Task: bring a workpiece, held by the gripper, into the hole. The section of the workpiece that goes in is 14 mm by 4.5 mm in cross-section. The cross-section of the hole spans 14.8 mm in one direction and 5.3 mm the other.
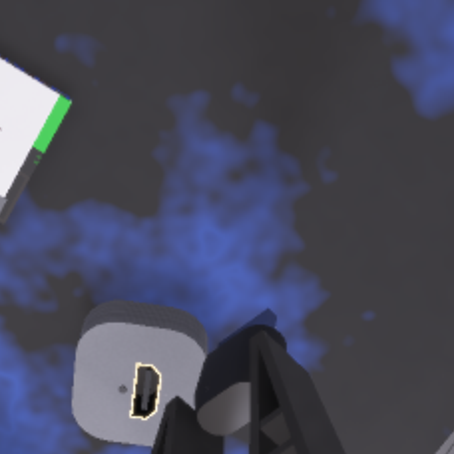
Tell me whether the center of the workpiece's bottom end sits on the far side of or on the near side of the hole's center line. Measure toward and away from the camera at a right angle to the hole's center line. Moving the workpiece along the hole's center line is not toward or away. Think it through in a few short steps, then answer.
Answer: Tip at (250, 332), hole at (146, 392)
Gap along the axis ≈ 13.1 mm
Pushed straight in, it lands at (250, 301)
Its miss has a component of 99.4 px to the near side
Scale that way ≈ 3.75 px/mm
Offset = 99.4 / 3.75 = 26.5 mm
Answer: Near side

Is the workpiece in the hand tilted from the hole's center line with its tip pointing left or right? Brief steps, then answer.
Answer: Tip at (250, 332)
20 mm back along its center line: (237, 388)
If it were straight, that would be at (251, 387)
The difference has a component of 13.3 px left
At about 5.25 px/mm, that's 13.3 / 5.25 = 2.5 mm
Its back end leans asin(2.5 / 20) = 7° that way, so its tip points right
Answer: Right

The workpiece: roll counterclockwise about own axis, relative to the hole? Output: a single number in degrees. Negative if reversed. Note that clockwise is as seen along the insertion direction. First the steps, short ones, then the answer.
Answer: Across its tip, its midline runs from (243, 325) to (257, 339)
Matched to the hole, that would run from (239, 330) to (261, 334)
So it's rolled about 38° clockwise
Answer: -38

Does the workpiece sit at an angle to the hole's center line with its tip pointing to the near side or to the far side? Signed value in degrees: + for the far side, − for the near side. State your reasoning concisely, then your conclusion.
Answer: Tip at (250, 332)
20 mm back along its center line: (237, 388)
If it were straight, that would be at (251, 387)
The difference has a component of 3.1 px to the far side
At about 4.34 px/mm, that's 3.1 / 4.34 = 0.7 mm
Its back end leans asin(0.7 / 20) = 2° that way, so its tip points to the near side
Answer: -2
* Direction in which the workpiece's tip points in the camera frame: [0.11, -0.60, 0.79]
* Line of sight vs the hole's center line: 35°
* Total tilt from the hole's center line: 8°
